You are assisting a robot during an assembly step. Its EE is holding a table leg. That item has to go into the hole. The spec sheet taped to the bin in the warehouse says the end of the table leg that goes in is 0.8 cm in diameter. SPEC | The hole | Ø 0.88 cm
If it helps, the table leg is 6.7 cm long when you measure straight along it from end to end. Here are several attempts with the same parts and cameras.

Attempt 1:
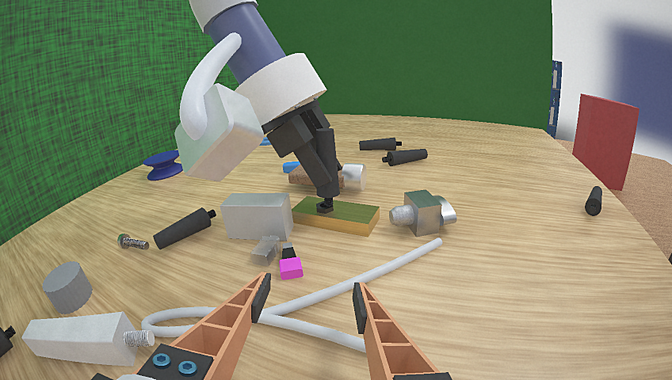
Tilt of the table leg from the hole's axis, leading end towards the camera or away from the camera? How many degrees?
Towards, 3 degrees
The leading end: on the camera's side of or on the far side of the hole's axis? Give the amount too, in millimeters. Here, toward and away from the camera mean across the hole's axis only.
Camera's side, 1.7 mm
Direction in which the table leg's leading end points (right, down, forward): [0.04, 0.92, 0.38]
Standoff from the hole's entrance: 1.2 mm

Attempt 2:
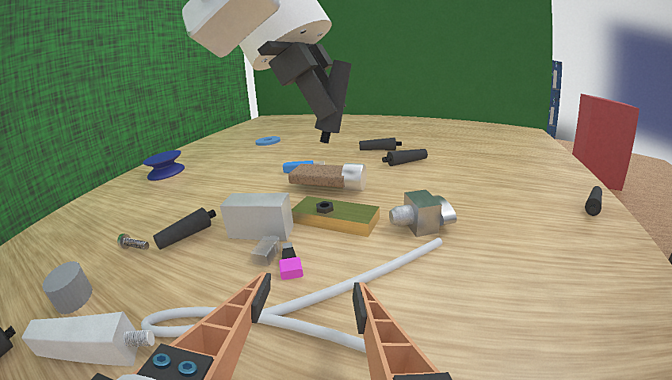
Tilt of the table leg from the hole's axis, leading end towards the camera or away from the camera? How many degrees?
Towards, 3 degrees
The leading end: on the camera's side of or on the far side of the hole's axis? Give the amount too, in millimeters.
Camera's side, 1.1 mm
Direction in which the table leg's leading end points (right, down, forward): [-0.22, 0.91, 0.35]
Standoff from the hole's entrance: 58.2 mm

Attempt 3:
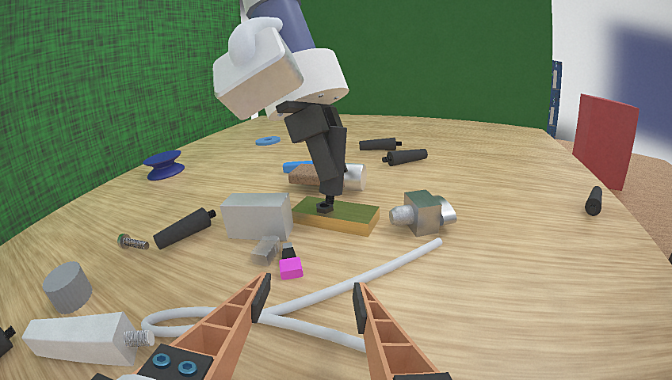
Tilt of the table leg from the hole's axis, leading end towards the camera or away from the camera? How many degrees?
Towards, 7 degrees
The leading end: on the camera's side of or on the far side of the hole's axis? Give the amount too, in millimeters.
Camera's side, 4.8 mm
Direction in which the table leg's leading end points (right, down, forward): [-0.12, 0.95, 0.30]
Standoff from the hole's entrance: 3.6 mm

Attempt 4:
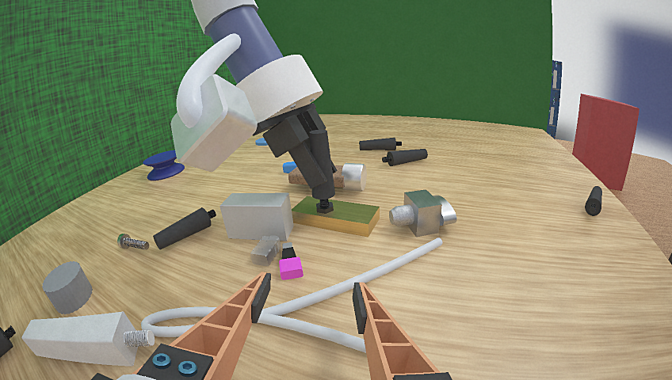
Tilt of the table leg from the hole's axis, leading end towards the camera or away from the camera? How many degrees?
0 degrees
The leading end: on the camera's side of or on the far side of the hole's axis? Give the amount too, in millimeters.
0.0 mm
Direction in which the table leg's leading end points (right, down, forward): [0.06, 0.90, 0.43]
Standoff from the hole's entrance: 0.2 mm

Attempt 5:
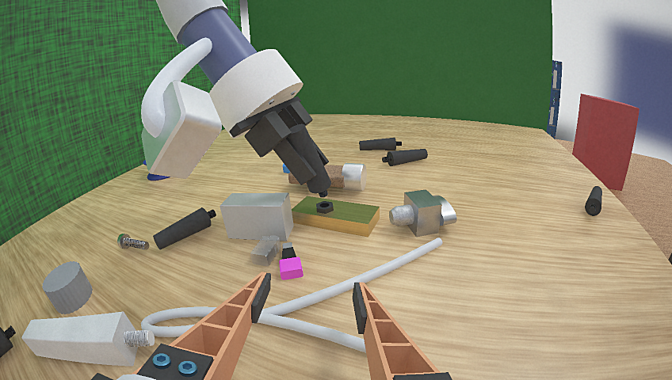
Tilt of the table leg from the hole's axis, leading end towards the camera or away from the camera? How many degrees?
Away, 11 degrees
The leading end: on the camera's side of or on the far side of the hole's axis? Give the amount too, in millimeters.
Camera's side, 0.3 mm
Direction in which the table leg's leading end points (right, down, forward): [0.29, 0.75, 0.59]
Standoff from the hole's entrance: 10.2 mm
